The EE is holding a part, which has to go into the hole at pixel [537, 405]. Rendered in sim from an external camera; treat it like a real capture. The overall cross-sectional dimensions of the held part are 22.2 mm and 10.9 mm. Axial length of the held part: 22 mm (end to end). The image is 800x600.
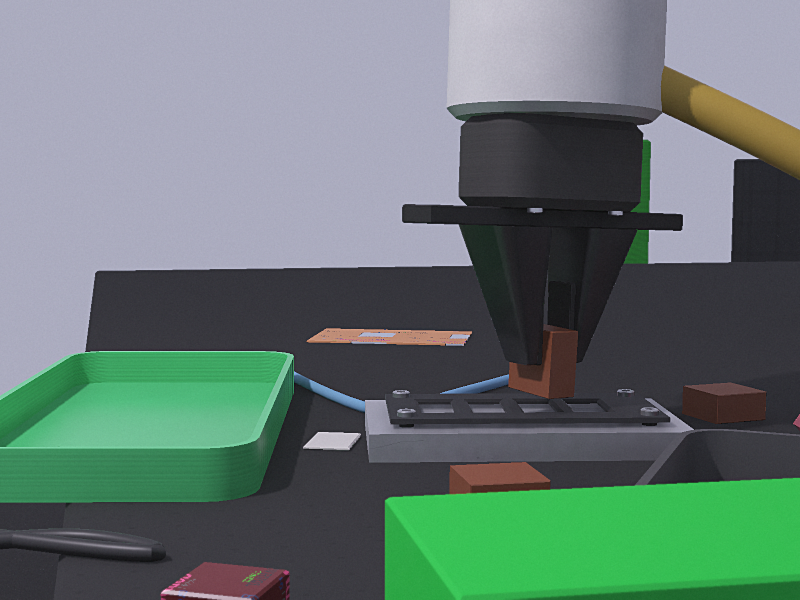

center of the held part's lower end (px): [540, 392]
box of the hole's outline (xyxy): [516, 399, 559, 411]
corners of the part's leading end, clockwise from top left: [508, 387], [533, 386], [573, 397], [548, 399]
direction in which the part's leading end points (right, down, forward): [-0.05, 0.99, 0.10]
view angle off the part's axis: 80°
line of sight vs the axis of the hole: 79°
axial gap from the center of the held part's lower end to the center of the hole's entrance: 5.6 mm
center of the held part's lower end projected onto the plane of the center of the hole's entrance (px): [540, 408]
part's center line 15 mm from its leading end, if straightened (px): [541, 348]
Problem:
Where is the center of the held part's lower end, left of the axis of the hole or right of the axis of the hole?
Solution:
right
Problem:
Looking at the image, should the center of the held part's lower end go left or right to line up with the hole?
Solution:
left
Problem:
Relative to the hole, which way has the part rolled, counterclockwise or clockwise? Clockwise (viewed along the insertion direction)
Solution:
counterclockwise
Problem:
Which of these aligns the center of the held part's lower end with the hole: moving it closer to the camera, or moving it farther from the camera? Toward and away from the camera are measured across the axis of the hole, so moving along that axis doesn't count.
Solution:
farther
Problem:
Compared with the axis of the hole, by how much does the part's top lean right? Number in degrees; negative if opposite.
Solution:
3
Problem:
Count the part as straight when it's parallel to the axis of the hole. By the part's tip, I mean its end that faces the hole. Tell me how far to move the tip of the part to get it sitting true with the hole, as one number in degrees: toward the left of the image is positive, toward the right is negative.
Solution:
-3°
